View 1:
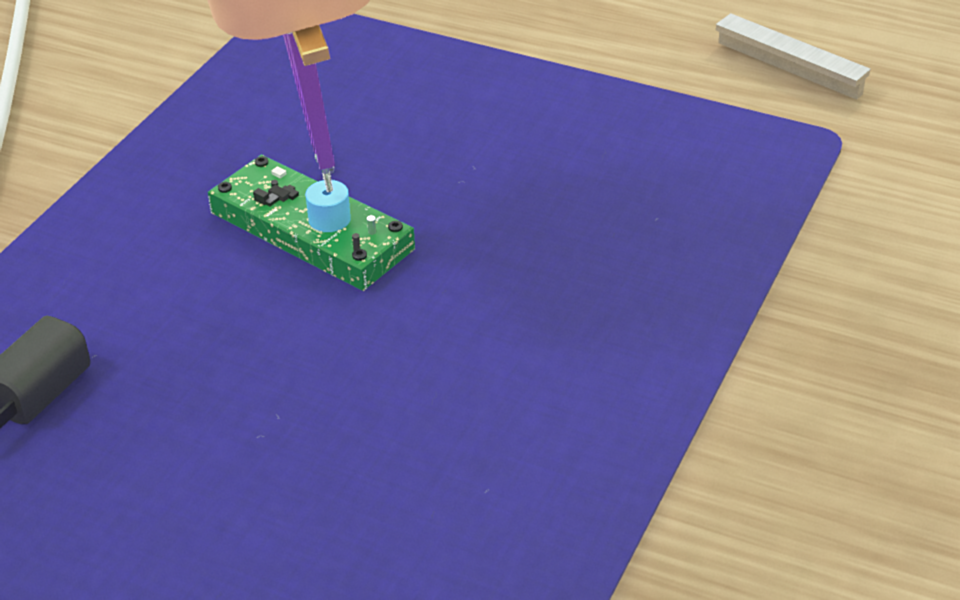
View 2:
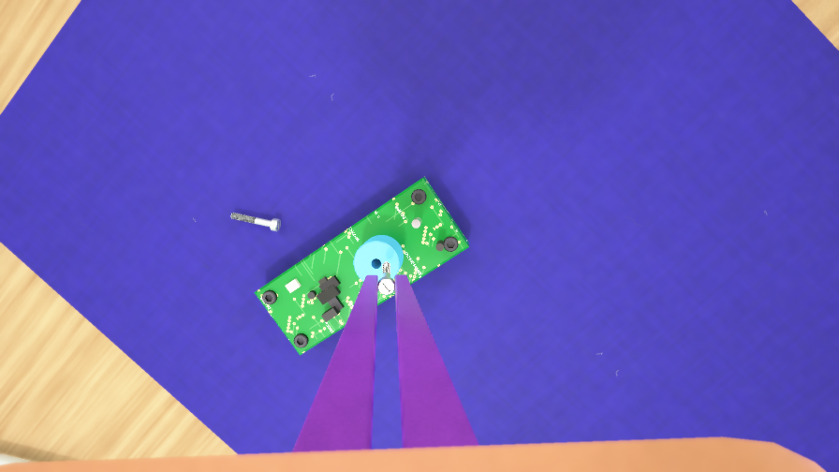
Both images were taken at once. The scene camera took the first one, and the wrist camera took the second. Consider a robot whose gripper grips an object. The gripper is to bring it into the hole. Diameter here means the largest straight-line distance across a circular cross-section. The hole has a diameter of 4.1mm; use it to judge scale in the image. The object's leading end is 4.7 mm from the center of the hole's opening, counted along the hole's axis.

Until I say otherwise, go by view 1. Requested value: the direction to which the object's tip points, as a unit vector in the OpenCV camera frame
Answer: [0.08, 0.61, 0.79]
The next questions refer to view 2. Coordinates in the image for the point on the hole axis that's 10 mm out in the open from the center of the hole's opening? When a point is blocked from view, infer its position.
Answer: (371, 269)
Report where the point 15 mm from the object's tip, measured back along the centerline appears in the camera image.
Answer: (386, 279)
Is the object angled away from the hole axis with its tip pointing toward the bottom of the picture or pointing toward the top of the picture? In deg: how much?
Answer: up, 7°
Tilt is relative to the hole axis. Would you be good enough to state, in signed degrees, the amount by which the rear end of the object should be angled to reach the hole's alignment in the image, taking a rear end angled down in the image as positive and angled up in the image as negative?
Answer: -7°
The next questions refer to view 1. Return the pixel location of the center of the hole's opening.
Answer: (326, 192)
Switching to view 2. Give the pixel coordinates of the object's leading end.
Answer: (386, 265)
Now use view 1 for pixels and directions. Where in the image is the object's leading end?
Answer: (329, 189)
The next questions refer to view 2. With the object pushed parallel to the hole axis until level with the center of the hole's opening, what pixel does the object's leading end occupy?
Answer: (388, 262)
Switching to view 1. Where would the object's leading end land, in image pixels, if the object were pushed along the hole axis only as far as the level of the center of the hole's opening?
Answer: (330, 198)
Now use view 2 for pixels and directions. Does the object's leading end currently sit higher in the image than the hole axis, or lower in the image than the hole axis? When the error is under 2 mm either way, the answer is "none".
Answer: none
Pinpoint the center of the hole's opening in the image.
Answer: (376, 263)
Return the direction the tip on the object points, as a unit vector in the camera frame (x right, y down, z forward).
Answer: [-0.07, -0.28, 0.96]
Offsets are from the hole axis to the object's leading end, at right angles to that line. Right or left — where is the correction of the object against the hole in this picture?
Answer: Left
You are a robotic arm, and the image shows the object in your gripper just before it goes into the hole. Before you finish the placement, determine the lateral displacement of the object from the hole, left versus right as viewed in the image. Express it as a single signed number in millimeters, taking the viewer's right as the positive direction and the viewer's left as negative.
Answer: +5 mm
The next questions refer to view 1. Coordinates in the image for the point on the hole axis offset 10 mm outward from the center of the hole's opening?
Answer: (324, 173)
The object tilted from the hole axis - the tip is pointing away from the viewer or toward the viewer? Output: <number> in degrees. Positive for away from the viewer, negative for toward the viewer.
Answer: 10
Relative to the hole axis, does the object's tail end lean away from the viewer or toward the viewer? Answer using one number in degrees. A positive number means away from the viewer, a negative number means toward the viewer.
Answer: -10
